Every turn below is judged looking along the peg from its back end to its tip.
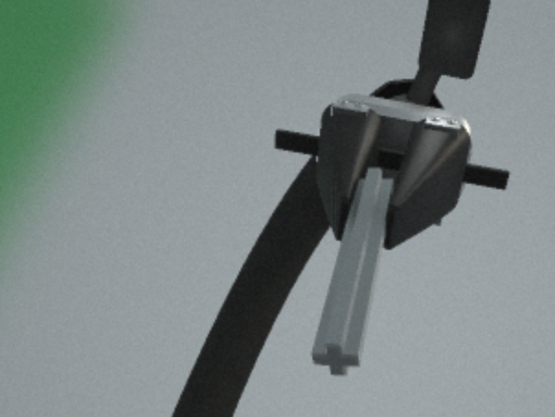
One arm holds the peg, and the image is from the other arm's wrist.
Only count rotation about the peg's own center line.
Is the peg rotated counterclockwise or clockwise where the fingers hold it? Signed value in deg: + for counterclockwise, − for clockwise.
-11
